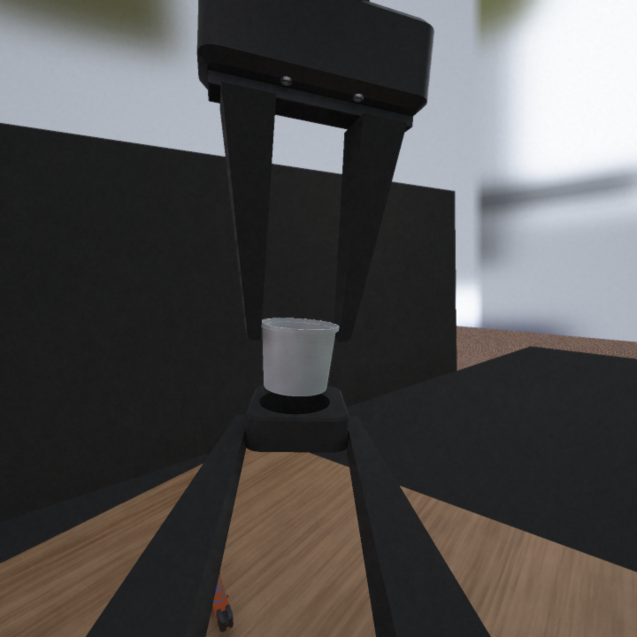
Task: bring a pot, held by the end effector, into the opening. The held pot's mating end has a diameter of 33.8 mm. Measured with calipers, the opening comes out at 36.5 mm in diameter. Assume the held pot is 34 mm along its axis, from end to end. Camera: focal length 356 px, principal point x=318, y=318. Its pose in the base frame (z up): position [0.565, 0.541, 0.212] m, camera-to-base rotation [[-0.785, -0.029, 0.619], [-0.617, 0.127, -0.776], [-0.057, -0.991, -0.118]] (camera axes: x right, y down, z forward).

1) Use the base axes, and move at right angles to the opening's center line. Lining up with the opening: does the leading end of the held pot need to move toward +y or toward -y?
+y
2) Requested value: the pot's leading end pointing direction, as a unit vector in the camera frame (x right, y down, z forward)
[-0.07, 0.99, 0.12]
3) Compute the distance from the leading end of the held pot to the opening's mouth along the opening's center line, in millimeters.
5.0 mm
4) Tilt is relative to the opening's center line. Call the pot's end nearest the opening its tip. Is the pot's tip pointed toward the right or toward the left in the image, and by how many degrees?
Toward the left, 2°
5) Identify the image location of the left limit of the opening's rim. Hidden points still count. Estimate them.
x=259, y=400
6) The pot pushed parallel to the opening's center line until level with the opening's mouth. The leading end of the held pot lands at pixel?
x=295, y=394
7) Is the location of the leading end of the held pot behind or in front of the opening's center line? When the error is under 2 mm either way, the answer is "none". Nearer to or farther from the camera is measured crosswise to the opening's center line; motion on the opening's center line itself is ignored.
behind
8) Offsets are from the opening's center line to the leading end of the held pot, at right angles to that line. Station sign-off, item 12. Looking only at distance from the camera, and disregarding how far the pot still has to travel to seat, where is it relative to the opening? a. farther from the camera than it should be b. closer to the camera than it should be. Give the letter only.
a
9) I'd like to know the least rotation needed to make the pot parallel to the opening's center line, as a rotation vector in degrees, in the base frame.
[-1, 2, 0]
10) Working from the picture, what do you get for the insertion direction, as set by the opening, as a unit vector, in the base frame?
[0.07, 0.06, -1.00]
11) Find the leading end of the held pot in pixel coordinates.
x=295, y=385
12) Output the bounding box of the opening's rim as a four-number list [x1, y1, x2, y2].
[259, 389, 330, 414]
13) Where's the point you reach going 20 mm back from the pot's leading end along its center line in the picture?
x=297, y=349
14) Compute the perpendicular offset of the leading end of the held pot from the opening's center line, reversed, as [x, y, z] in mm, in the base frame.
[-6.2, 7.2, 0.0]
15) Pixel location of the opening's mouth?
x=294, y=400
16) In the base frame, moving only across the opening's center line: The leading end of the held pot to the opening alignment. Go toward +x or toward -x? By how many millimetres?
-x, 6.2 mm
